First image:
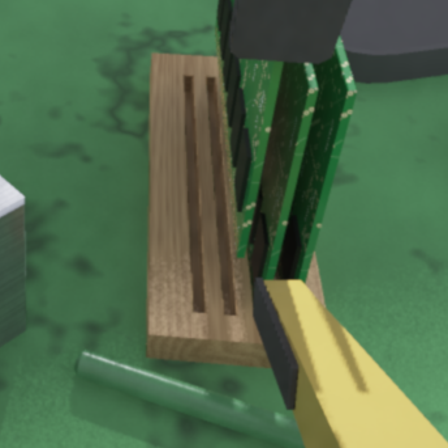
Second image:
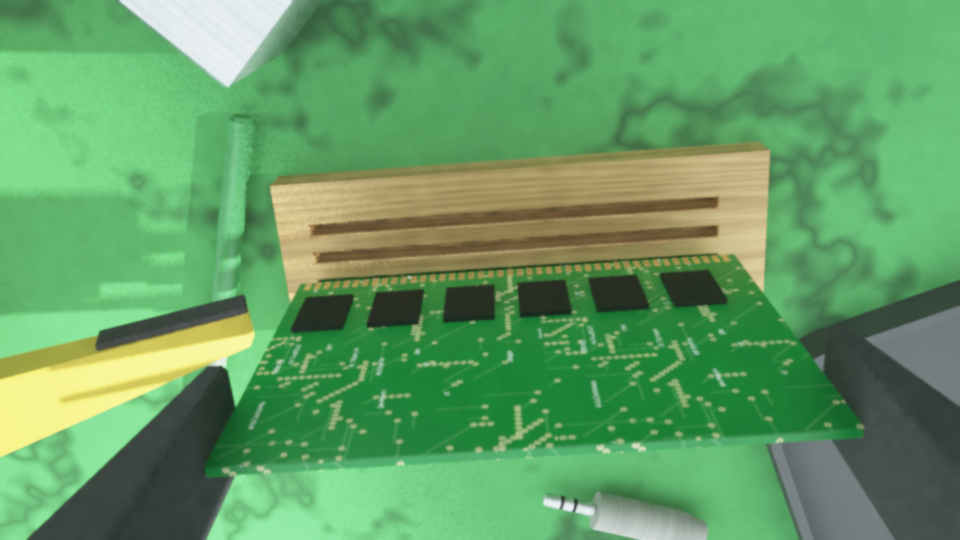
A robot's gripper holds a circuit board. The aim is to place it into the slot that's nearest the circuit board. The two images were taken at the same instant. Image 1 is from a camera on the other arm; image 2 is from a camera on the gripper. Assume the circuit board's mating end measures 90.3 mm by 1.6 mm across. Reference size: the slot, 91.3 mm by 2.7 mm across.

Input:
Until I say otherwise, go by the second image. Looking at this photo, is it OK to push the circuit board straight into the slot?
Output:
Yes. It's lined up and straight, so slide it straight in.
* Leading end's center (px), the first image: [226, 126]
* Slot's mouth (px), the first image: [219, 176]
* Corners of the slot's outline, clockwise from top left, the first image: [206, 78], [215, 78], [236, 310], [223, 309]
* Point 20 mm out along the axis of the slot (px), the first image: [229, 115]
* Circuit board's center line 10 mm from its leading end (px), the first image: [232, 93]
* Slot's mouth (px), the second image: [513, 245]
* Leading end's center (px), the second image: [515, 272]
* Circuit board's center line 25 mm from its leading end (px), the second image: [519, 323]
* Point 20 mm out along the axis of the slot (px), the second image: [515, 278]
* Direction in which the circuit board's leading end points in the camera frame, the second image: [0.01, -0.37, 0.93]
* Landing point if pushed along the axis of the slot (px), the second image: [513, 244]
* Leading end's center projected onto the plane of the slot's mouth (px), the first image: [218, 176]

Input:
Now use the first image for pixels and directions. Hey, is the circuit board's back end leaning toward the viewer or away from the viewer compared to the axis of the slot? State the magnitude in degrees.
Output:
0°
